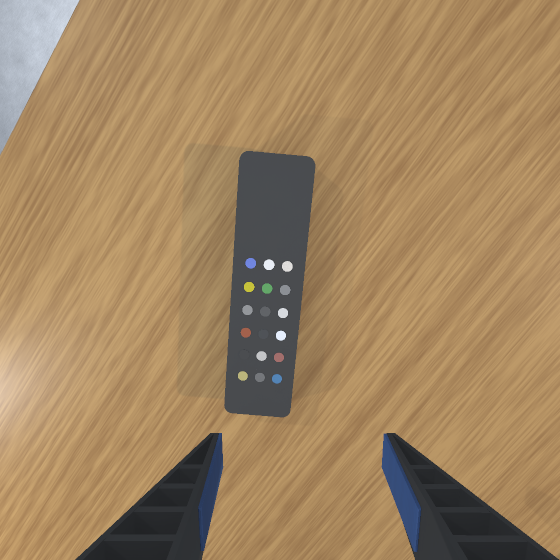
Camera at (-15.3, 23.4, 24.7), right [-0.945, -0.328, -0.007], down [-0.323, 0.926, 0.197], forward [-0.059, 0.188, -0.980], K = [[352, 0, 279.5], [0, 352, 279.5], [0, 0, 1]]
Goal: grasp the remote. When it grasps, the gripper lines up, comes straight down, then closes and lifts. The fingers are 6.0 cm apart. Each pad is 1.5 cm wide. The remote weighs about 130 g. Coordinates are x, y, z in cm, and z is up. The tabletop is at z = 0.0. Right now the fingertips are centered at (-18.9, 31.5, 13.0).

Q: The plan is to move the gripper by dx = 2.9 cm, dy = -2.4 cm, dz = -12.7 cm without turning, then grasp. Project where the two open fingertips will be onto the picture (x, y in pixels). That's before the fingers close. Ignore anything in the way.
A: (223, 291) and (308, 291)

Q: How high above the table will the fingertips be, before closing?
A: 0.4 cm

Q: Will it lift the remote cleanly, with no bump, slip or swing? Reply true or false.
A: true

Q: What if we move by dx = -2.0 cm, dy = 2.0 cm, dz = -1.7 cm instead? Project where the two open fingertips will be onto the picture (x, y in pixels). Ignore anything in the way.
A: (259, 475) and (396, 475)

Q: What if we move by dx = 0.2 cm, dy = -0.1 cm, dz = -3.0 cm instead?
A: (230, 402) and (361, 402)

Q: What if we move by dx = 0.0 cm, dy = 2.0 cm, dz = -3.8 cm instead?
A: (223, 431) and (345, 431)

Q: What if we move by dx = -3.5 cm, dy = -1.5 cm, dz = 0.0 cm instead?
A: (323, 445) and (484, 445)

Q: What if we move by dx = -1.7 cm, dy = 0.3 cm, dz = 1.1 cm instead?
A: (260, 490) and (432, 490)

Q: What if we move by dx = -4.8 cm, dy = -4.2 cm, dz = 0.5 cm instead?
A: (387, 400) and (559, 400)

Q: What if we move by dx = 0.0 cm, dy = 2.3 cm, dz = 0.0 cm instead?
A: (204, 500) and (359, 500)
